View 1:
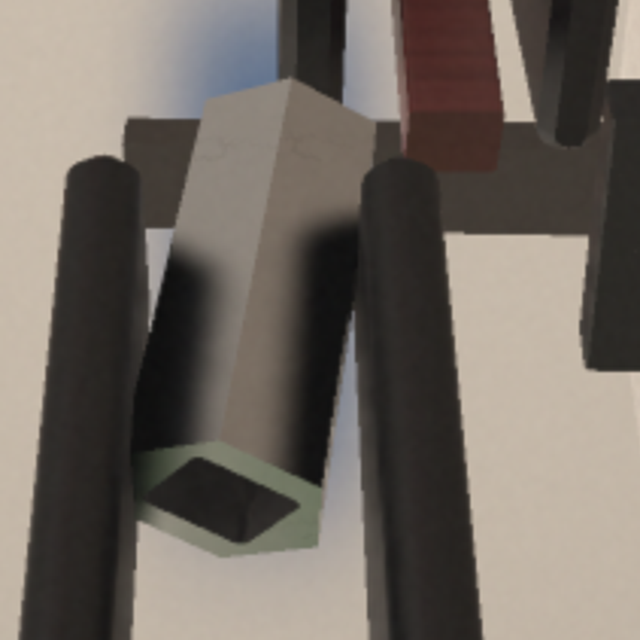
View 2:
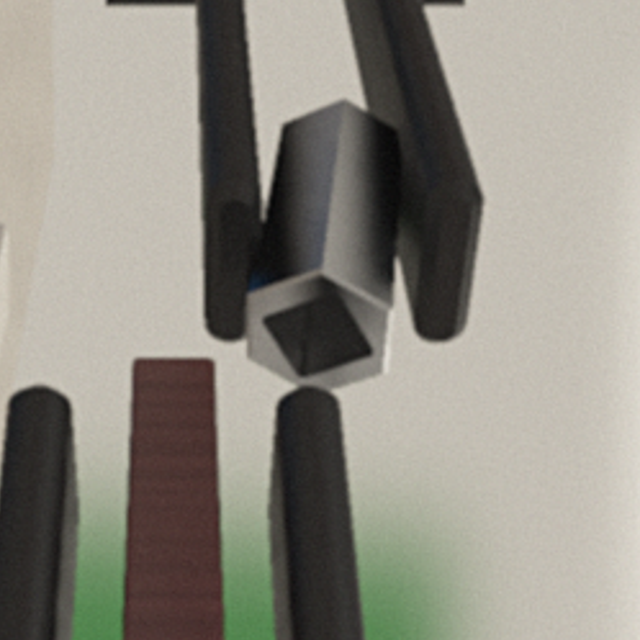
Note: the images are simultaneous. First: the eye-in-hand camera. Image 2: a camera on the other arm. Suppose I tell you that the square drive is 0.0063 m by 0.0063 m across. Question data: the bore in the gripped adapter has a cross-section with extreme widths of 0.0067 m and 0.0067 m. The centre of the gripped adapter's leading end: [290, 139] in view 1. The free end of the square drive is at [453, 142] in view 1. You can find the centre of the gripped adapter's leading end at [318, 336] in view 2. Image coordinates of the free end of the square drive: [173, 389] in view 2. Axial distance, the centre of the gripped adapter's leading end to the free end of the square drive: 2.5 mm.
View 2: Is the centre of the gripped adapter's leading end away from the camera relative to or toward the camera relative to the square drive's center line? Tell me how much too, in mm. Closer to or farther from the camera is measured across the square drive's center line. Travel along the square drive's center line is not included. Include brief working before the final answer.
View 2: leading end at [318, 336], square drive at [173, 389]
View 1: leading end at [290, 139], square drive at [453, 142]
Let g be the gap along the axis, d the offset away from view 2's camera, and s the offset to the right in view 2
s ≈ 11.3 mm
In view 2 it looks 4.1 mm out along the axis: 0.67 g - 0.74 d + 0.06 s = 4.1
In view 1 it looks -1.1 mm out along the axis: 0.77 g + 0.62 d - 0.14 s = -1.1
Solving: g = 2.5 mm, d = -2.3 mm
=> toward, 2.3 mm

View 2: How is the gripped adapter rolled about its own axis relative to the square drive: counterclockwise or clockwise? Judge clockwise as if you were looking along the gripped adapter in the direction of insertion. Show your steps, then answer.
Across its leading end, its midline runs from [250, 359] to [388, 312]
Matched to the square drive, that would run from [241, 328] to [396, 344]
So it's rolled about 30° clockwise
=> clockwise

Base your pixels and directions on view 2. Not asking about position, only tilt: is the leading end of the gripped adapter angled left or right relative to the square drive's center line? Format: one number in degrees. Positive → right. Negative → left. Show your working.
Leading end at [318, 336]
20 mm back along its center line: [336, 193]
If it were straight, that would be at [299, 190]
The difference has a component of 36.4 px right
At about 11.37 px/mm, that's 36.4 / 11.37 = 3.2 mm
Its back end leans asin(3.2 / 20) = 9° that way, so its leading end points left
=> -9
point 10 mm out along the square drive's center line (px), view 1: [466, 265]
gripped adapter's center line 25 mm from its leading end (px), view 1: [222, 488]
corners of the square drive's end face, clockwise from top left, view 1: [409, 111], [505, 111], [496, 172], [403, 172]
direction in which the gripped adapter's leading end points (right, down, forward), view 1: [0.18, -0.67, 0.72]
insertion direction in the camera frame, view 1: [0.02, -0.68, 0.73]
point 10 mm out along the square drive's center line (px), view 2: [173, 307]
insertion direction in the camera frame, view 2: [-0.01, 0.54, -0.84]
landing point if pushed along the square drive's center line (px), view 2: [320, 357]
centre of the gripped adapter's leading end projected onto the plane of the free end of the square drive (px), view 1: [289, 110]

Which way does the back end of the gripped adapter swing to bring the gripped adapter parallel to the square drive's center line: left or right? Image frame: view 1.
right

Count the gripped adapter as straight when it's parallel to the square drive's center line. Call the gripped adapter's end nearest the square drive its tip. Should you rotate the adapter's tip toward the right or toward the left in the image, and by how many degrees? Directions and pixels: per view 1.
Toward the left, 9°

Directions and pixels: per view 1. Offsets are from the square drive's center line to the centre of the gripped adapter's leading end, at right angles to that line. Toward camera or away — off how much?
4.2 mm toward the camera.

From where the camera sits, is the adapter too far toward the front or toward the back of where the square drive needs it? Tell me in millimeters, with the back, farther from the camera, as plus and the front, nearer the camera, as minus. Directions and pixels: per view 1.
-4.2 mm
